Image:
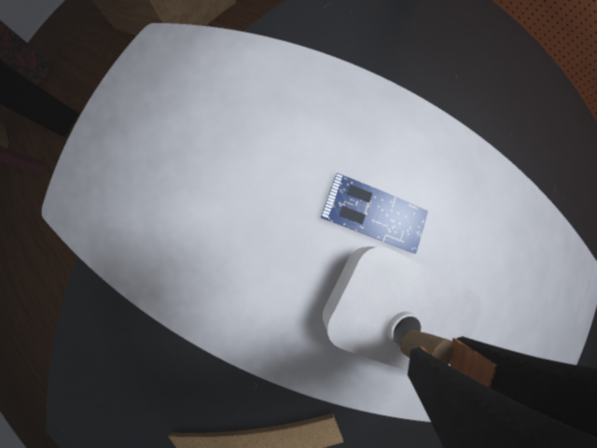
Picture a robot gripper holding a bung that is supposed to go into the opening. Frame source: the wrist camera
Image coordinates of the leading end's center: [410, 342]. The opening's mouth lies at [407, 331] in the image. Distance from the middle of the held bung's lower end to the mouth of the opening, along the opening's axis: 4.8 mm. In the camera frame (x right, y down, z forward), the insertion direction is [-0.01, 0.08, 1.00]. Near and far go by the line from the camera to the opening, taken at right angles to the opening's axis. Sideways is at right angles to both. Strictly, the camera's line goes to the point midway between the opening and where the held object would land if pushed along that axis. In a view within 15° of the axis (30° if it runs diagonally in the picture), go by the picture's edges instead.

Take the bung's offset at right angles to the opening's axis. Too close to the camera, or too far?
Too far.
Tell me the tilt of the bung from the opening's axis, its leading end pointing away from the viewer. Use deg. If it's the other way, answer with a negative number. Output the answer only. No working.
-11
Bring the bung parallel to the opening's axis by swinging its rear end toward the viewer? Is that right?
yes
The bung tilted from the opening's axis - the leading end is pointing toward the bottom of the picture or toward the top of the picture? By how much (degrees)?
9° down
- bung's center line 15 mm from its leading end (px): [430, 351]
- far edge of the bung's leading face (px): [416, 347]
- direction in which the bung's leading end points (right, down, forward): [-0.26, 0.09, 0.96]
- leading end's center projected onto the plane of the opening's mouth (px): [406, 339]
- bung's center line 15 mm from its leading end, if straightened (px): [424, 353]
